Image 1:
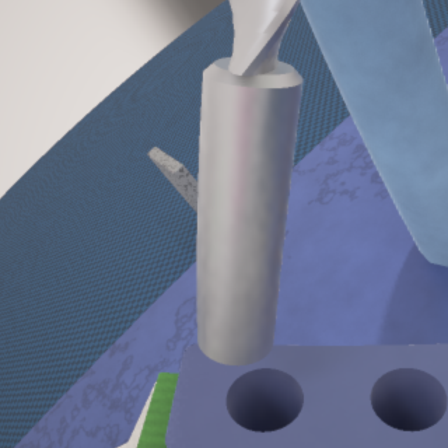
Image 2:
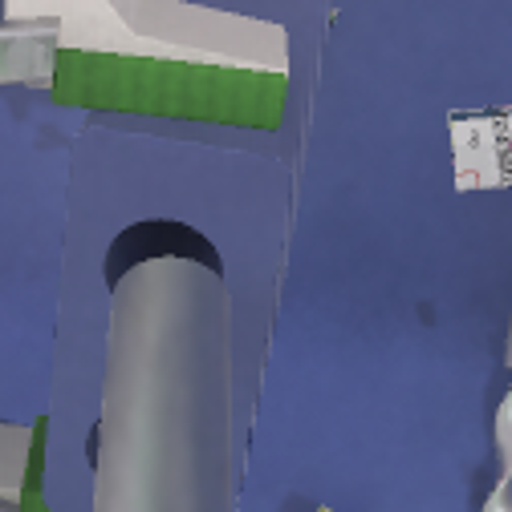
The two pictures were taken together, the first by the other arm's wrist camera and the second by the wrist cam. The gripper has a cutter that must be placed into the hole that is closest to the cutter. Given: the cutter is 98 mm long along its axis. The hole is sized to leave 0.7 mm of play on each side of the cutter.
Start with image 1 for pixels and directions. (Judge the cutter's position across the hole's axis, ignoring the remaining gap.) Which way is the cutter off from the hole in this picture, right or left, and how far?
Left, 3.3 mm
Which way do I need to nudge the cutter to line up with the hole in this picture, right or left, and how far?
Right, 3.3 mm
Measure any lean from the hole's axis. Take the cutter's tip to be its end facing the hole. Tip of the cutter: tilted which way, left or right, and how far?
9° to the left
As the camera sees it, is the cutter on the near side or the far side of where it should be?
the far side
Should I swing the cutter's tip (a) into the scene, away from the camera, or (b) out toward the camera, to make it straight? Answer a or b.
a
